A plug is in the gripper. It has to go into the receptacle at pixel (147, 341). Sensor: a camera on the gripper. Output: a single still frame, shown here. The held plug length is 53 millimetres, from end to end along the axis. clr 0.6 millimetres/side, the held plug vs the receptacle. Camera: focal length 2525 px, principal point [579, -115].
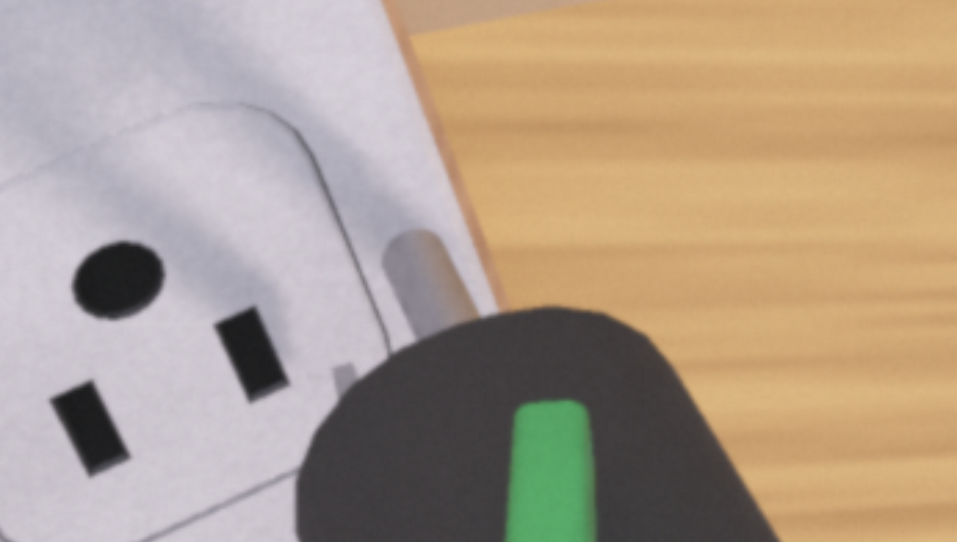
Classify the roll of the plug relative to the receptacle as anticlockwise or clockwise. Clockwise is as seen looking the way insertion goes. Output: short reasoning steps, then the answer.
Across its tip, its midline runs from [327, 343] to [511, 290]
Matched to the receptacle, that would run from [331, 357] to [508, 277]
So it's rolled about 11° clockwise
Final answer: Clockwise

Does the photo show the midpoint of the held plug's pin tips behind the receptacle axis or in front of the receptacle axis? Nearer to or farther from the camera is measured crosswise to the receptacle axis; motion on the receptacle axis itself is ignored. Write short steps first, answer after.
Tip at [420, 316], receptacle at [147, 341]
Gap along the axis ≈ 3.0 mm
Pushed straight in, it lands at [409, 294]
Its miss has a component of 63.6 px away from the viewer
Scale that way ≈ 10.89 px/mm
Offset = 63.6 / 10.89 = 5.8 mm
Final answer: Behind

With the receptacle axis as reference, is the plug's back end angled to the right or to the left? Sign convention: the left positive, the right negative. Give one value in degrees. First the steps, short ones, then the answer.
Tip at [420, 316]
10 mm back along its center line: [459, 398]
If it were straight, that would be at [460, 397]
The difference has a component of 1.5 px to the left
At about 14.33 px/mm, that's 1.5 / 14.33 = 0.1 mm
Its back end leans asin(0.1 / 10) = 1° that way, so its tip points to the right
Final answer: 1

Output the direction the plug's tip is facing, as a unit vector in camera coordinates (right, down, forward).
[-0.33, -0.43, 0.84]

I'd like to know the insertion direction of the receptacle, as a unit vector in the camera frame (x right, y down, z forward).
[-0.34, -0.42, 0.84]
